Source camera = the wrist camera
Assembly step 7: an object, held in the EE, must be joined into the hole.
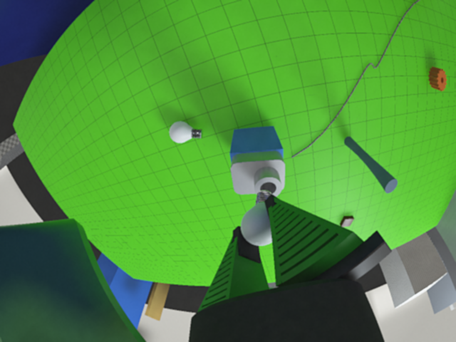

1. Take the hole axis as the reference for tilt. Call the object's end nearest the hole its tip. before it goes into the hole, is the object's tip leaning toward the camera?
yes
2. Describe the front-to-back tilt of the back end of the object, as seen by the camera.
Leaning away from the camera
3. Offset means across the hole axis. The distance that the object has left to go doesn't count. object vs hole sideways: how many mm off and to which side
3.5 mm, left
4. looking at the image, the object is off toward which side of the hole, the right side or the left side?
the left side
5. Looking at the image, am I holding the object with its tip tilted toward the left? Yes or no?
No
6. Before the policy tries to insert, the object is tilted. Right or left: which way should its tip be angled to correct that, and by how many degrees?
Left, 9.2 degrees
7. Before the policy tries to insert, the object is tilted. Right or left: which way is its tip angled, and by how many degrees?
Right, 9.2 degrees
